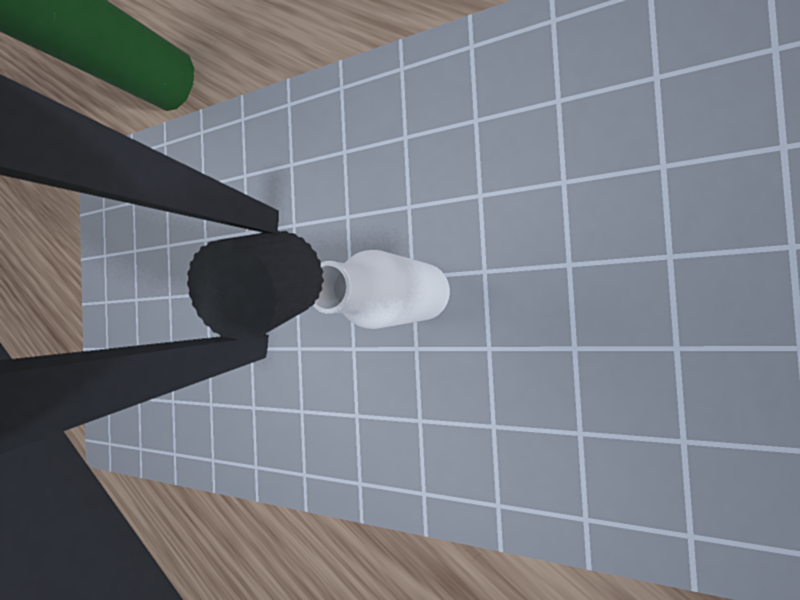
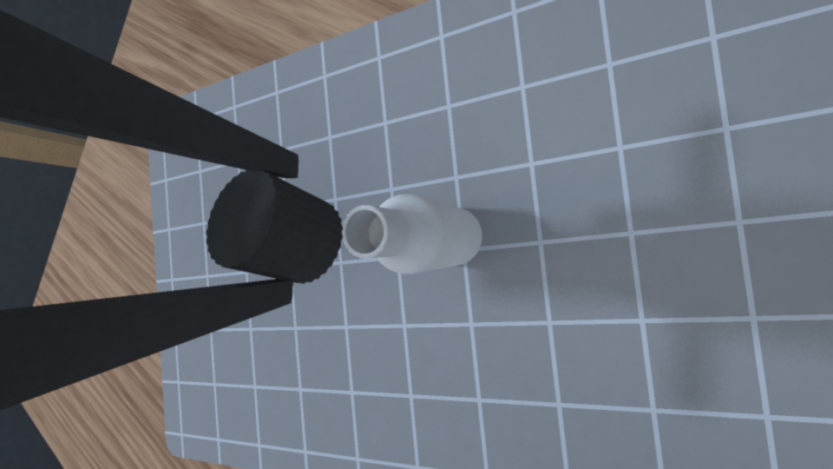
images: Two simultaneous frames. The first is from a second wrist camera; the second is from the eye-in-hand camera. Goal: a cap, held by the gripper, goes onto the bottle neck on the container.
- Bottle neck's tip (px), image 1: (327, 287)
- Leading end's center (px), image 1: (285, 273)
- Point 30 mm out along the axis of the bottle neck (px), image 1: (272, 284)
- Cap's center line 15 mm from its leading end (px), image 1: (254, 284)
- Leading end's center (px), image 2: (309, 241)
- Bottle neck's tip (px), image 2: (364, 231)
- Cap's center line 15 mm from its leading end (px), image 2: (269, 227)
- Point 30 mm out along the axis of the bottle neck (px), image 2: (311, 228)
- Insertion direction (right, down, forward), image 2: [0.39, 0.01, 0.92]
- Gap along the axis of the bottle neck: 27.8 mm
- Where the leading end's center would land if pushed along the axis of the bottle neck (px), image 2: (358, 241)
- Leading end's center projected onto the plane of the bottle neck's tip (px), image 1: (333, 277)

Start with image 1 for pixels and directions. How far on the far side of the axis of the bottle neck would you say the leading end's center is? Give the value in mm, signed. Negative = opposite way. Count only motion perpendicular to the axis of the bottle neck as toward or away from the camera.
-2.6

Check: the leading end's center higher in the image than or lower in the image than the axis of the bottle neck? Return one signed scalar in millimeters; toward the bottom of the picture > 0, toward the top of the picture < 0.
-3.7

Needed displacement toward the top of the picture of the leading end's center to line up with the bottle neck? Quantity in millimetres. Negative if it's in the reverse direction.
-3.7

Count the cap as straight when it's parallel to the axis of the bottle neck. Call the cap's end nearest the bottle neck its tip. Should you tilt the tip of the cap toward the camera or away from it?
toward

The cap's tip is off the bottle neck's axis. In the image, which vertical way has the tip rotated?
Up

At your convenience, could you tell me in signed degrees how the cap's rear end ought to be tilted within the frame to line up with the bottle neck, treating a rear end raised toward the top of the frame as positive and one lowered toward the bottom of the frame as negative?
+15°

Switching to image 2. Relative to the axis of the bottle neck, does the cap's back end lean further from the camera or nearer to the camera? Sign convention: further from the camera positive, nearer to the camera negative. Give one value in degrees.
7

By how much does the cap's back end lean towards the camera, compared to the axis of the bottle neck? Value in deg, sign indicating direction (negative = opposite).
-7
